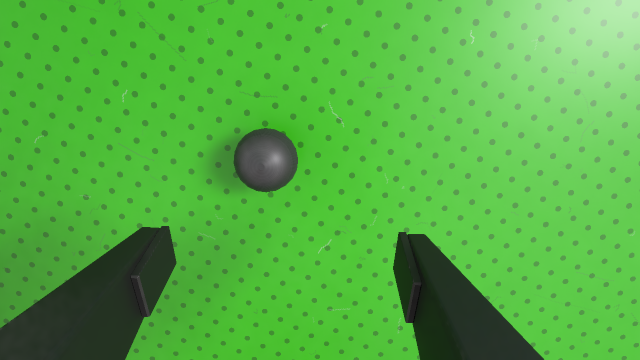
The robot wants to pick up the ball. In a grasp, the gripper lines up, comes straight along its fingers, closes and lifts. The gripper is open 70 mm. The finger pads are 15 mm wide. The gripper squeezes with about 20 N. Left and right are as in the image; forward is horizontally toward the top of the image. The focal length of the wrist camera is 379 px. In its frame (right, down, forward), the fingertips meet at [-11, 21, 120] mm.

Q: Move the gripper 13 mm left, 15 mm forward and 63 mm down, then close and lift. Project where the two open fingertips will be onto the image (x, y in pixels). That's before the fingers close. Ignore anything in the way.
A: [192, 159] and [342, 163]

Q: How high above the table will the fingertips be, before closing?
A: 16 mm

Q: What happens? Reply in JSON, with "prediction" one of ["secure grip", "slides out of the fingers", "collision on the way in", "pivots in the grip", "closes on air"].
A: {"prediction": "secure grip"}
